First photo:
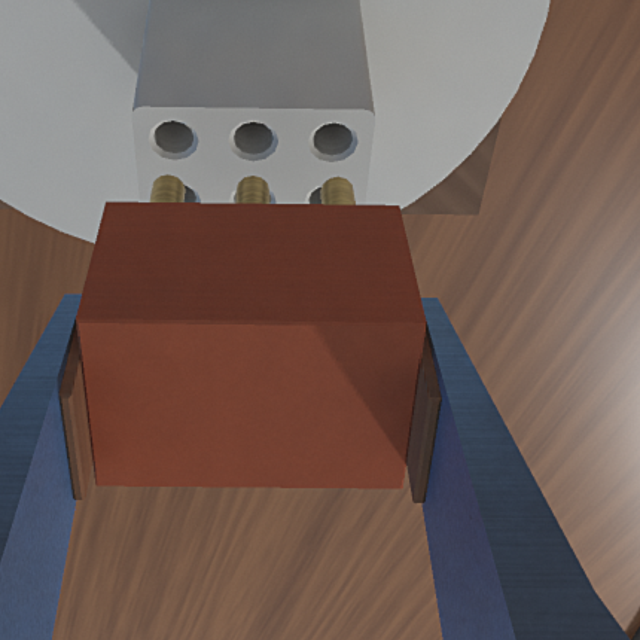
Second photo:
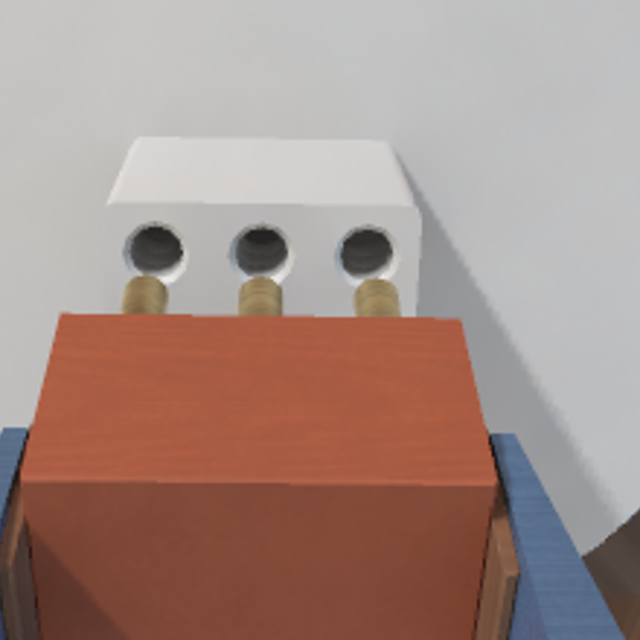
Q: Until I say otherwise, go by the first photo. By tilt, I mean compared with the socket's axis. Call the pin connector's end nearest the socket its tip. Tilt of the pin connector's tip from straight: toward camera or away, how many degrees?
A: Away, 11°
